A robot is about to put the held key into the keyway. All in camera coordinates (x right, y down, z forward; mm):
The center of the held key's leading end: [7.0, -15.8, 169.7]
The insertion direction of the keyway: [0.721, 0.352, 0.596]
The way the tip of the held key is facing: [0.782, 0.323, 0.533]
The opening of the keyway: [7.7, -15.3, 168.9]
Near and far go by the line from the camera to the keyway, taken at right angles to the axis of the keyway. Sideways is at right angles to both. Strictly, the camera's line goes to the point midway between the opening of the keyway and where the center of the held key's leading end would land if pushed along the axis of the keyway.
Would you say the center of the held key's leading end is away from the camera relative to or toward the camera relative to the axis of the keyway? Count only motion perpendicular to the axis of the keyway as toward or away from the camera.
away
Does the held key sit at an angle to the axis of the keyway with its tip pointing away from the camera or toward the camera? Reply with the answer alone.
toward
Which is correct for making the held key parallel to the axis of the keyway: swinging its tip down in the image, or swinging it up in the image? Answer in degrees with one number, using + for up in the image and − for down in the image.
-4
